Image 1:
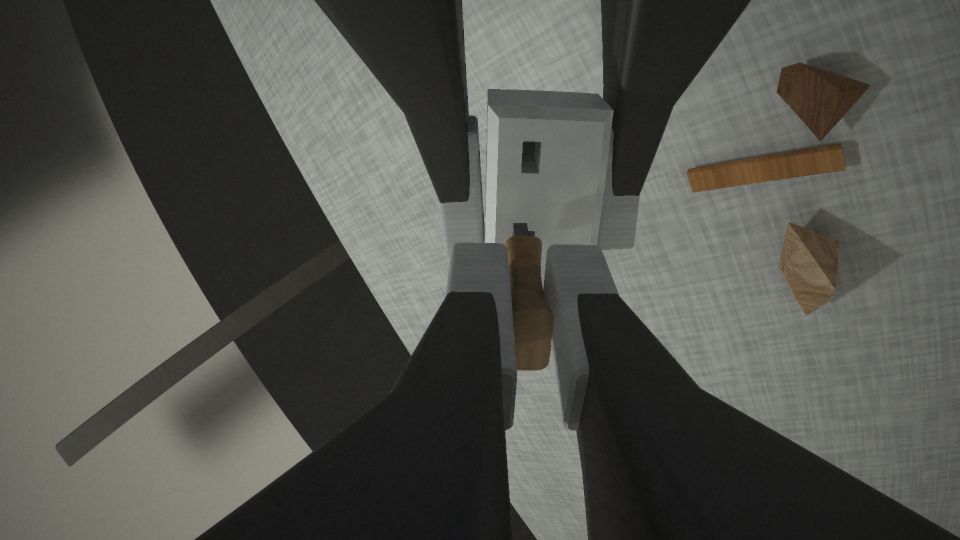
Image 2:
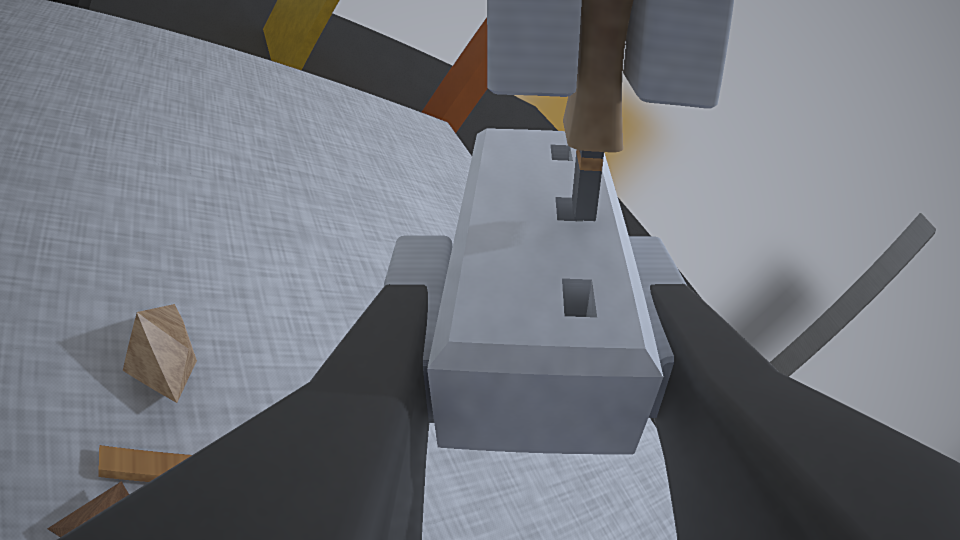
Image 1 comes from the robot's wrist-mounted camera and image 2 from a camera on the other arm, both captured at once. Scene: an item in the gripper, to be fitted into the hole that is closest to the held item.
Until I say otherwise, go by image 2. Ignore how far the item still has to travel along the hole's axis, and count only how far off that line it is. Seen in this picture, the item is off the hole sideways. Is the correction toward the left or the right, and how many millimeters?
Toward the left, 1.9 mm

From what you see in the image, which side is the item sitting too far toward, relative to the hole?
The right

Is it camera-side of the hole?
Yes.

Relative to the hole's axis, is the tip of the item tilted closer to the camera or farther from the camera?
closer

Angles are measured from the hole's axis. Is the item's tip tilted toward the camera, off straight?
Yes.

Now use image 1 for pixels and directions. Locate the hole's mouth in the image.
[525, 244]

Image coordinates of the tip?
[519, 234]

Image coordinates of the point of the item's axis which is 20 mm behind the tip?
[525, 296]

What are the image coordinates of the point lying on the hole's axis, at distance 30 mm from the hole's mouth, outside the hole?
[539, 341]

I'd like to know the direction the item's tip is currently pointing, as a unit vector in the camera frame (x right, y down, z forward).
[0.01, -0.55, 0.83]

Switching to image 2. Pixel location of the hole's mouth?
[568, 208]

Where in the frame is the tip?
[583, 210]

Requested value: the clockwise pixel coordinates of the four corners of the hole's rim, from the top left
[555, 196], [579, 198], [583, 221], [557, 220]

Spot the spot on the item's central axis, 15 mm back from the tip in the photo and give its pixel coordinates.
[594, 98]

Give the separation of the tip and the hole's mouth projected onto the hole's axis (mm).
1.7

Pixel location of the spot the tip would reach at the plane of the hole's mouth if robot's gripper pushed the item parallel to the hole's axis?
[582, 221]

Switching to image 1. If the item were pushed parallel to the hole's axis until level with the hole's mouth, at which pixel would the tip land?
[518, 230]

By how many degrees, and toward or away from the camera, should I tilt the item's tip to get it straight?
2 degrees, away from the camera.

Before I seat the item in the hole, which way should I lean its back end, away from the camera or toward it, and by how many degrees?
Toward the camera, by 2 degrees.

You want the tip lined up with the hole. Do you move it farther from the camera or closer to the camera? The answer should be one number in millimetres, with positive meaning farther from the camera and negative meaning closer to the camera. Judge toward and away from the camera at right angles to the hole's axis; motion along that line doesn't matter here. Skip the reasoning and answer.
3.4
